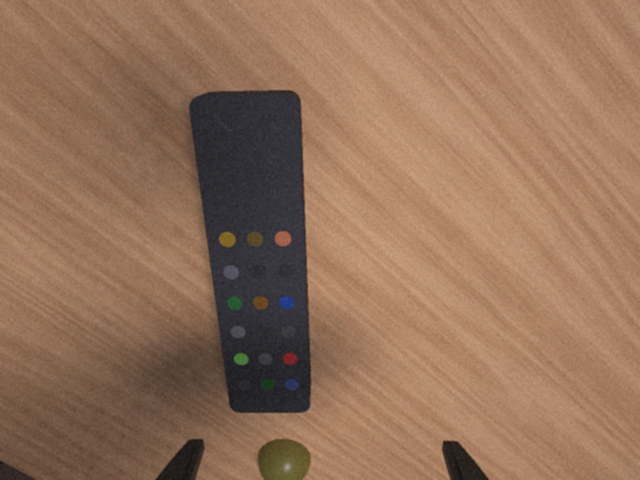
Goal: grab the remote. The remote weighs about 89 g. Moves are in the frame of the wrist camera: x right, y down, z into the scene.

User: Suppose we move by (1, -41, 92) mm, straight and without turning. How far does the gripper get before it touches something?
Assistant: About 71 mm

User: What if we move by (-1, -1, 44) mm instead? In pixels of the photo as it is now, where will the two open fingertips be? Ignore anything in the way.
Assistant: (229, 391) and (409, 392)
